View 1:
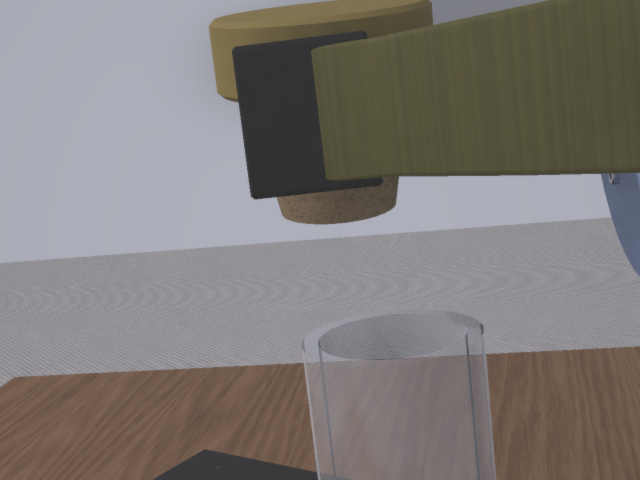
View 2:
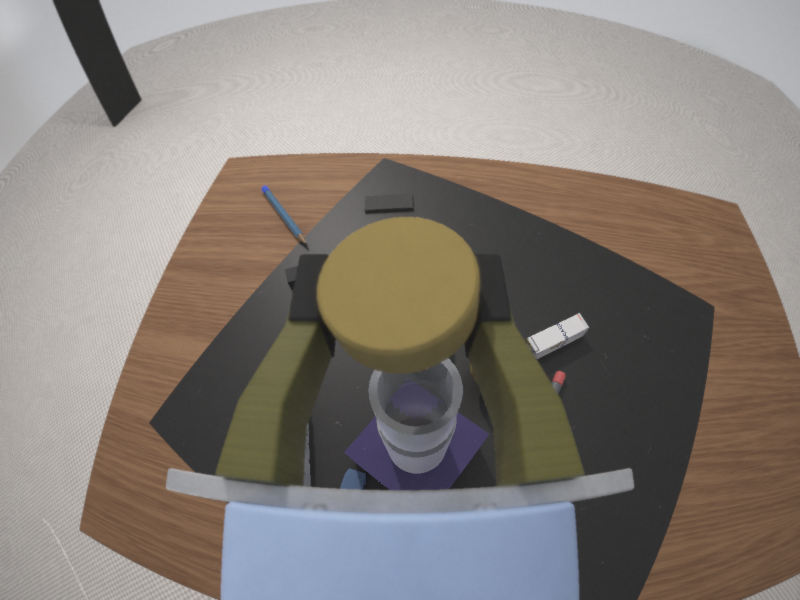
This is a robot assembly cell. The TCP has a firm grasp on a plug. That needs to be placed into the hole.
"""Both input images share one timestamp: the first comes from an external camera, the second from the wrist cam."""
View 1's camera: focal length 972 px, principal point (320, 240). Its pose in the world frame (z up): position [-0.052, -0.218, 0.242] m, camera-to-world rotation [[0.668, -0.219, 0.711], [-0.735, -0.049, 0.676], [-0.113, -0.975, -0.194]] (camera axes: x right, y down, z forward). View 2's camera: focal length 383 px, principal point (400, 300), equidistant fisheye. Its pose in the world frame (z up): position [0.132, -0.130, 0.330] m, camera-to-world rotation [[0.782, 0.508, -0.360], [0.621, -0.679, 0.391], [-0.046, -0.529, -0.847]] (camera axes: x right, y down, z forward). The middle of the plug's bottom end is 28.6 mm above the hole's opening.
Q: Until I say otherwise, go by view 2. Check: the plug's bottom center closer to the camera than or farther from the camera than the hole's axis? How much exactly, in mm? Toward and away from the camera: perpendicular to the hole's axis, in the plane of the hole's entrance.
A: farther, 8 mm
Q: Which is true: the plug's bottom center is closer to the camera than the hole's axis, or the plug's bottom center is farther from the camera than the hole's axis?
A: farther
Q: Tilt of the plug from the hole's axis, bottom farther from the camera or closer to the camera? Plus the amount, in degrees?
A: farther, 1.1 degrees
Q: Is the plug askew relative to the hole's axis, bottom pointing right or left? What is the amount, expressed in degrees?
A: right, 5.9 degrees
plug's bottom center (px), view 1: (338, 207)
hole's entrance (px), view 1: (391, 335)
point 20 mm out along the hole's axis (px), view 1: (382, 243)
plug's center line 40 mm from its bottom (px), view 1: (319, 10)
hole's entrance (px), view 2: (415, 388)
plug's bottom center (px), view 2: (413, 340)
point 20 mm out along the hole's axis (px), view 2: (415, 371)
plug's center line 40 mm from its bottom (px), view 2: (395, 276)
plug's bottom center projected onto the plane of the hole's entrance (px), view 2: (414, 370)
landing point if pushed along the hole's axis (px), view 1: (353, 339)
